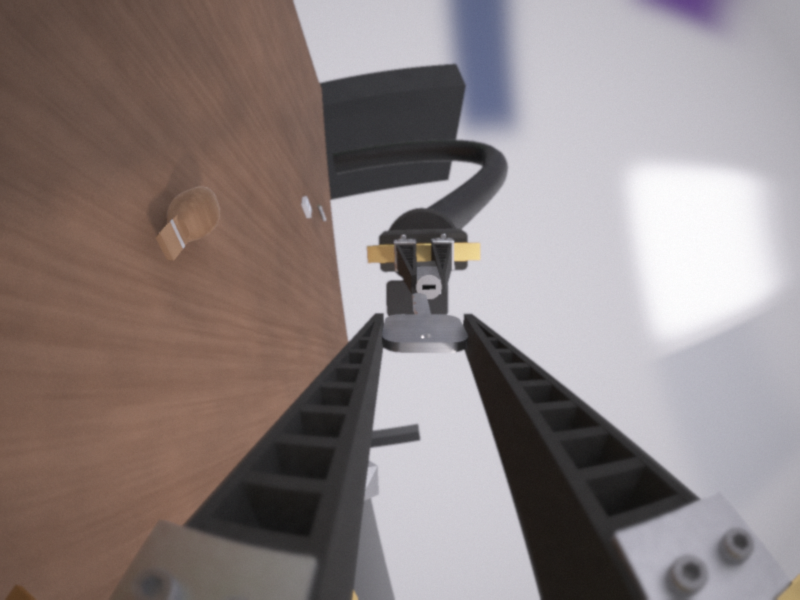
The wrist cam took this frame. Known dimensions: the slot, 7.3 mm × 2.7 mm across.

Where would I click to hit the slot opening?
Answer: [428, 287]

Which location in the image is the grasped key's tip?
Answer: [418, 295]

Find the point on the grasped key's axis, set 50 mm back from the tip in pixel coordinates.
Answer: [424, 334]

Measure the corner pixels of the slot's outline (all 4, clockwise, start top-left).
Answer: [421, 284], [436, 284], [436, 289], [421, 289]

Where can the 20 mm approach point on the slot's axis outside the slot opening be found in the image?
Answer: [430, 298]

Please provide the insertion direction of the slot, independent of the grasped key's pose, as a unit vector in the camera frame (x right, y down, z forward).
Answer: [0.05, -0.29, 0.96]

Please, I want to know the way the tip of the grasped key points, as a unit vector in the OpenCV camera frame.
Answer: [0.01, -0.27, 0.96]

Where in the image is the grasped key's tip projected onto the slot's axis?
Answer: [430, 295]

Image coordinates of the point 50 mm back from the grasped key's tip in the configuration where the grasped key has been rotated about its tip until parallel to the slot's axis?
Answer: [419, 338]

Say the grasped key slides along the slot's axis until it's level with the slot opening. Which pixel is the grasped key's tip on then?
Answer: [418, 286]

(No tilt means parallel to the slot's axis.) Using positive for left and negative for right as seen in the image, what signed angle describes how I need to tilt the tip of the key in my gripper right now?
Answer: -2°

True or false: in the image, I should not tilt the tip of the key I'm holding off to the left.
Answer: True

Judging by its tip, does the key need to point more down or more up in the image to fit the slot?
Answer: up

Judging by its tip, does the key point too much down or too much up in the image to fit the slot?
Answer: down

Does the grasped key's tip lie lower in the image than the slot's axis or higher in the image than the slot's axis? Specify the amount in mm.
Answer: 0.0 mm
